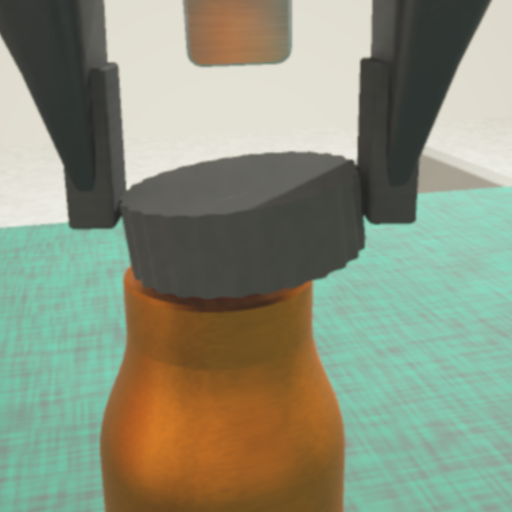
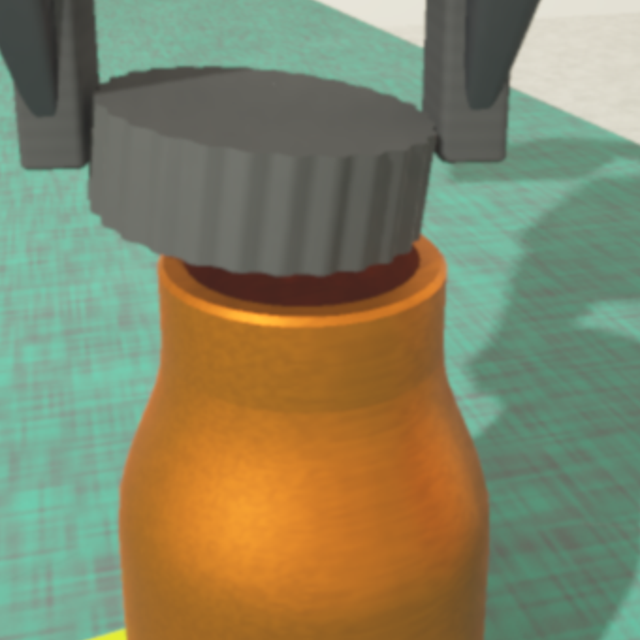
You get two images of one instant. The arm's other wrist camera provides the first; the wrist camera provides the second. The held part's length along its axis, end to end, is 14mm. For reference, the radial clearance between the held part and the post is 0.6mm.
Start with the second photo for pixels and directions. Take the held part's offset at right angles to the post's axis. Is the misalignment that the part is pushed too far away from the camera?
Yes
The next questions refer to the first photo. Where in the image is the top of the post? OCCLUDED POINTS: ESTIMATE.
[218, 268]
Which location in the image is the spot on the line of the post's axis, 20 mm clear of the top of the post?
[215, 168]
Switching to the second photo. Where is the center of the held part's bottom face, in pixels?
[254, 205]
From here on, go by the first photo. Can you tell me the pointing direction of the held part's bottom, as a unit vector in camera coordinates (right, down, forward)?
[0.14, 0.95, 0.27]
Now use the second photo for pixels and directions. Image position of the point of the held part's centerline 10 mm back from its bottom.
[262, 131]
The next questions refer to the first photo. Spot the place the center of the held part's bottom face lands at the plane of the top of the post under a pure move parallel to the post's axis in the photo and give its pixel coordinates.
[248, 276]
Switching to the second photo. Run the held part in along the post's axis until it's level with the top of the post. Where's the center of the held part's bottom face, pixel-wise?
[255, 242]
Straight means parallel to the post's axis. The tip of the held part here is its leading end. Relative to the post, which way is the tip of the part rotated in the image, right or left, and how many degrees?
Left, 7 degrees
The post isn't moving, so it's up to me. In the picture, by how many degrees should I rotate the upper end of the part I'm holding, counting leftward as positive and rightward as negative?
7°
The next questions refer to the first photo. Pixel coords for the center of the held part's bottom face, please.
[247, 249]
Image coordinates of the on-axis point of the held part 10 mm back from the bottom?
[240, 198]
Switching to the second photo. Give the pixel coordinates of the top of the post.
[300, 254]
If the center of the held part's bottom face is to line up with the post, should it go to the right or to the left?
right
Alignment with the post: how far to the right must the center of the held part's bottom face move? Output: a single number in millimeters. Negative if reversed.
5.9
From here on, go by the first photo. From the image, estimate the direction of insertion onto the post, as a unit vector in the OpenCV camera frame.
[0.02, 0.96, 0.28]
